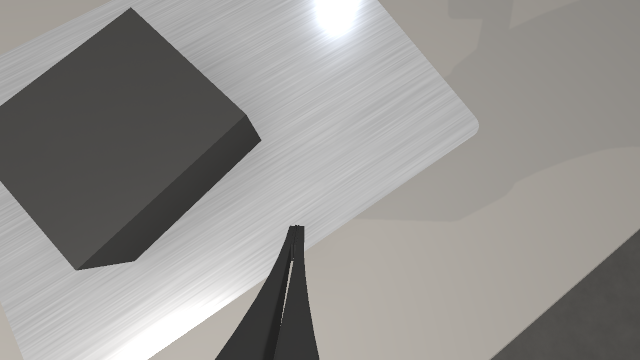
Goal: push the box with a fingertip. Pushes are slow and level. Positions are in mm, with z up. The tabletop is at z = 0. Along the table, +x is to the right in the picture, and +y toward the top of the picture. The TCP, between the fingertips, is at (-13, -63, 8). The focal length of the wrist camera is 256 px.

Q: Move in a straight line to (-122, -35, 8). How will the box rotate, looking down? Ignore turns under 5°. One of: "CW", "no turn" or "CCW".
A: CW

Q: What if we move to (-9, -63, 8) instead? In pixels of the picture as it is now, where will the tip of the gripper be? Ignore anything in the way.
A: (303, 231)
